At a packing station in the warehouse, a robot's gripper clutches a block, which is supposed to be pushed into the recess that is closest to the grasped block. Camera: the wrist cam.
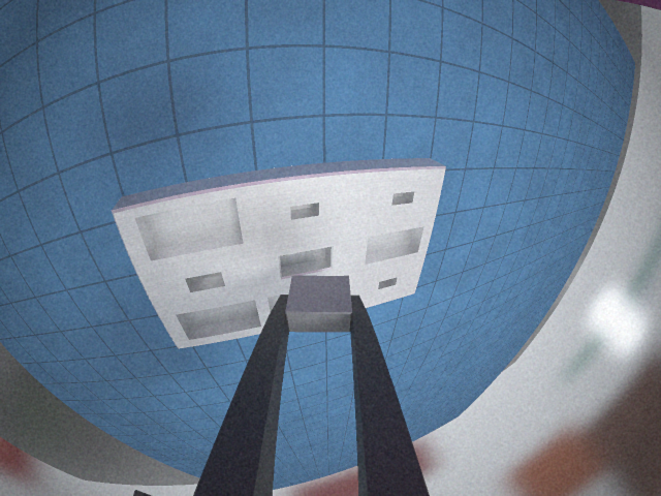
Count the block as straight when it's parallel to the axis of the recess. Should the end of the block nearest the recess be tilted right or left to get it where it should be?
left
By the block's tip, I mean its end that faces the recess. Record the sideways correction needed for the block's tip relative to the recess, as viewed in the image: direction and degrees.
Left, 18°
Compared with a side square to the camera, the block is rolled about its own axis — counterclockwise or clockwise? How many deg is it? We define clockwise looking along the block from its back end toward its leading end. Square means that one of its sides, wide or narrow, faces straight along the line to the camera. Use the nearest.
3 deg counterclockwise
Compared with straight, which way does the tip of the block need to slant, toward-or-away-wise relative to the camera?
Toward the camera
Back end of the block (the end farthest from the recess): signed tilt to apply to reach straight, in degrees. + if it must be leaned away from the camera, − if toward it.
10°
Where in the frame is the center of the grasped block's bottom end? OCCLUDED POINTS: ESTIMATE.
(320, 285)
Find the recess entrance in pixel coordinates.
(306, 263)
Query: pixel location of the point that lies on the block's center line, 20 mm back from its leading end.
(319, 308)
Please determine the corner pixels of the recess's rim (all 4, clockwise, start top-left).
(280, 257), (331, 247), (331, 268), (282, 278)
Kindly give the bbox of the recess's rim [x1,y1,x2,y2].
[280, 247, 331, 278]
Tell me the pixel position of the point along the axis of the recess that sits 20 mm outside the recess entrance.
(315, 282)
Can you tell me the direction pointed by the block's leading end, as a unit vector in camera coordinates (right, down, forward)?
[0.00, -0.52, 0.85]
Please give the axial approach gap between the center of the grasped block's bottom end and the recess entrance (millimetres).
24
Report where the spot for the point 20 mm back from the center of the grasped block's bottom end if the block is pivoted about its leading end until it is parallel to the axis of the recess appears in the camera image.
(332, 309)
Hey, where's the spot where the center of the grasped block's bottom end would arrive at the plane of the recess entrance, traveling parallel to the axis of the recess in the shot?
(309, 261)
